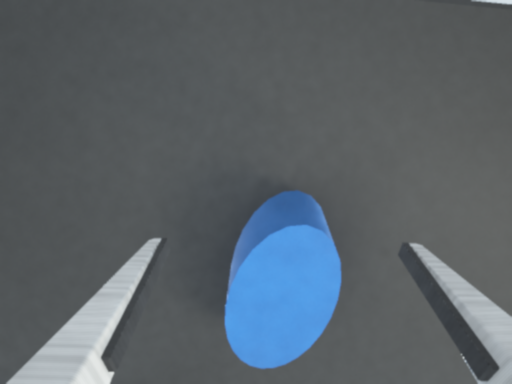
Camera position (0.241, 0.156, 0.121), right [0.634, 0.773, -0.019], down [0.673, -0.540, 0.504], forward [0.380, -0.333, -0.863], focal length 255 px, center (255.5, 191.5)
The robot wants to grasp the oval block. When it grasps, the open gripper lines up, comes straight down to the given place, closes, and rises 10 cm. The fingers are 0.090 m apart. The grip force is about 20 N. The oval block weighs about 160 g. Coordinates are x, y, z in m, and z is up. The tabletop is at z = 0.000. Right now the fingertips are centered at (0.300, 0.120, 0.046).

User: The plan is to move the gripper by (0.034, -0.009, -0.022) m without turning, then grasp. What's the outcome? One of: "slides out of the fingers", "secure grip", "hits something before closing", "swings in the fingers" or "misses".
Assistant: secure grip

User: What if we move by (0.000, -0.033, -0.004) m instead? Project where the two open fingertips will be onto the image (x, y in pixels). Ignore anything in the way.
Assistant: (123, 272) and (323, 276)

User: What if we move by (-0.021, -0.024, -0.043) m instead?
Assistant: (135, 186) and (302, 189)

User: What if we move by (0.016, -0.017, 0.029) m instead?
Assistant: (143, 353) and (409, 360)

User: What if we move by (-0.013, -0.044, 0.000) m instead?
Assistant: (78, 273) and (287, 277)

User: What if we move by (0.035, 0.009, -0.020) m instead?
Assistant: (246, 250) and (428, 254)
